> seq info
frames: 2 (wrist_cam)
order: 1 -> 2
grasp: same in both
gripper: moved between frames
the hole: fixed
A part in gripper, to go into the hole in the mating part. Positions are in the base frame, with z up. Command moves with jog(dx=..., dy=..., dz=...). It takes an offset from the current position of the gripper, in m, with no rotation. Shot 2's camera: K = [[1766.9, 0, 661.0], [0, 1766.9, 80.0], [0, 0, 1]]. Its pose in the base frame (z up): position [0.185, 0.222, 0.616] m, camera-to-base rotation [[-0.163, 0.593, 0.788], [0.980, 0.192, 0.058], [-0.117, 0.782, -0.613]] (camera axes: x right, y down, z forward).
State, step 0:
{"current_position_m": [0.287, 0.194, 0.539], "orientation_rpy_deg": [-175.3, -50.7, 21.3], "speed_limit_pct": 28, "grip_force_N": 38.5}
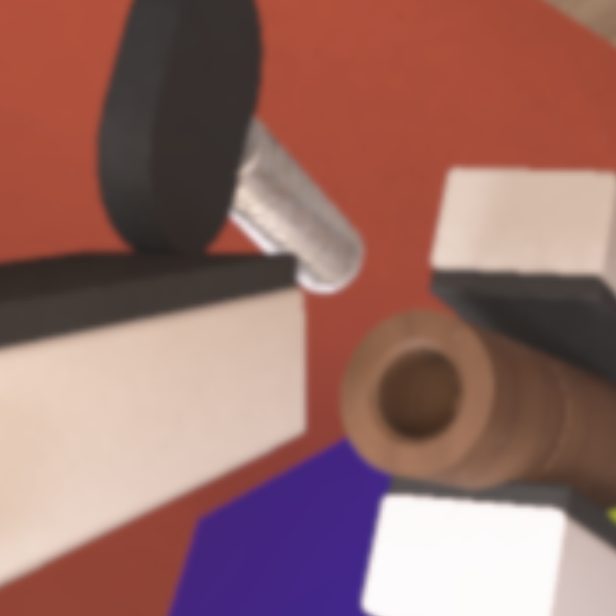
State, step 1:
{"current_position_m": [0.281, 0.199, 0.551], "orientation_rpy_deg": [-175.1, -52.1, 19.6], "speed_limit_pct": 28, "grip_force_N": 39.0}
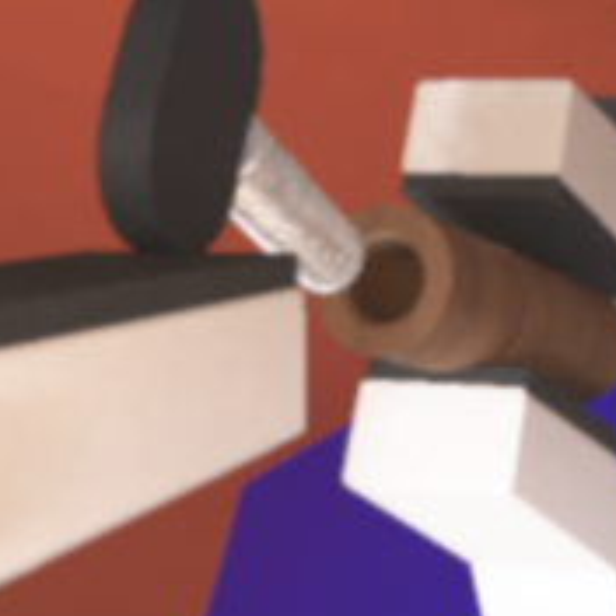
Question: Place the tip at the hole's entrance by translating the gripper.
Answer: jog(dx=0.008, dy=0.004, dz=-0.003)
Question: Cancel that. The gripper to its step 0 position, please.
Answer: jog(dx=0.006, dy=-0.005, dz=-0.012)
